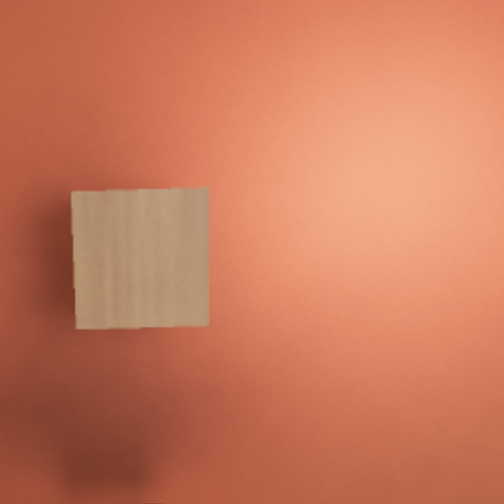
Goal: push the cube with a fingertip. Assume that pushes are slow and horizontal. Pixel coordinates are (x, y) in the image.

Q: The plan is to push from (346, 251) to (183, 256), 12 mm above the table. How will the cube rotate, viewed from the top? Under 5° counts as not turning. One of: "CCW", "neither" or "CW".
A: neither

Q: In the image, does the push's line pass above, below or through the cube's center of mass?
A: Through it

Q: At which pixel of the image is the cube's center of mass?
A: (138, 257)
